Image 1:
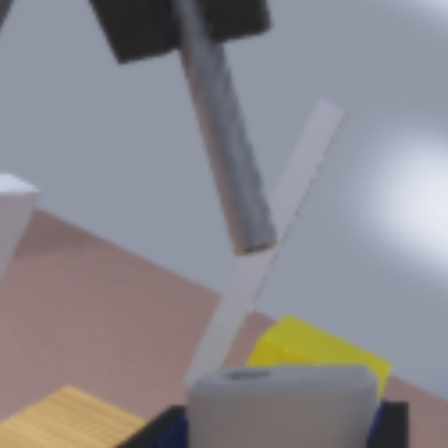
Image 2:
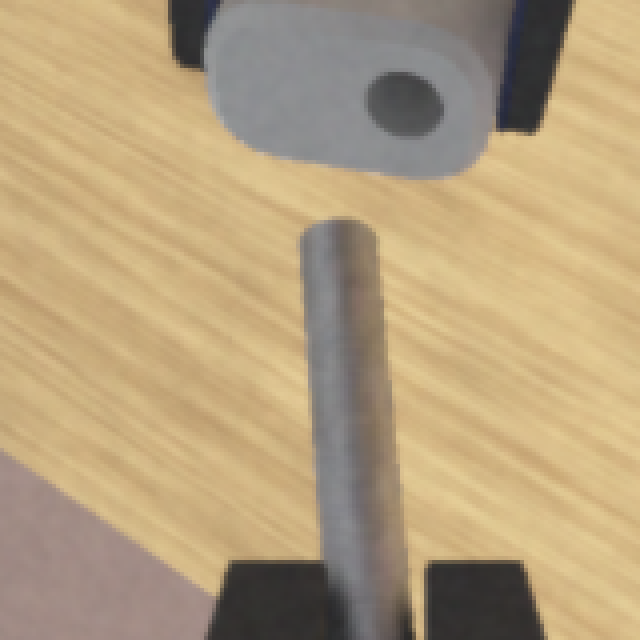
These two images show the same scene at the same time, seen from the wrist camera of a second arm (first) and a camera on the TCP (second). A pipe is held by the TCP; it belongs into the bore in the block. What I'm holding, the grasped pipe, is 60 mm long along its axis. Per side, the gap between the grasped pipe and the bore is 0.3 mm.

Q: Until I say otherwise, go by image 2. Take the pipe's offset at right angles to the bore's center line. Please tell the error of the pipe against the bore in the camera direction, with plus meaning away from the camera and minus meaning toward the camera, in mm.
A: +1 mm

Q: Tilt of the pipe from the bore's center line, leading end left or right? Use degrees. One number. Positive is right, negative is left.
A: -19

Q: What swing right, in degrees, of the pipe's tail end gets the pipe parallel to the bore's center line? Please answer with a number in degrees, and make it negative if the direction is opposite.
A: -19

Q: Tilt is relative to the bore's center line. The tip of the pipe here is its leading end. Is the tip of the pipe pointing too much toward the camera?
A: Yes

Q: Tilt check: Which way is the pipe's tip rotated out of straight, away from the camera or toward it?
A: The tip is rotated 7° toward the camera.

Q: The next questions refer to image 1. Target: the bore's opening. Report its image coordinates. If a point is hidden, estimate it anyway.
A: (246, 375)

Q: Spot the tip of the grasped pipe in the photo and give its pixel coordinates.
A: (257, 248)

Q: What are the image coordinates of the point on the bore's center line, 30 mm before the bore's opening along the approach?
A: (243, 194)

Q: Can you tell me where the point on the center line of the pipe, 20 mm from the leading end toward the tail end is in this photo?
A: (226, 138)

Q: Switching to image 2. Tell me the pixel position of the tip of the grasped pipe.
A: (338, 242)

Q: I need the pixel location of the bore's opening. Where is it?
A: (404, 105)

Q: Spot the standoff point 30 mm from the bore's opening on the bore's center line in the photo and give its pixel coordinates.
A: (336, 309)

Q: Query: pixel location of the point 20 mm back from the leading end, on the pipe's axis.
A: (353, 423)

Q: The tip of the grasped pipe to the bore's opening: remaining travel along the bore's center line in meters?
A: 0.021 m

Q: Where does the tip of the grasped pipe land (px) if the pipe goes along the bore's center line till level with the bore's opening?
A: (384, 105)

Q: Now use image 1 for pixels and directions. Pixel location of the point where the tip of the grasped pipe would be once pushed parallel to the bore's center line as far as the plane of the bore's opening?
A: (258, 374)
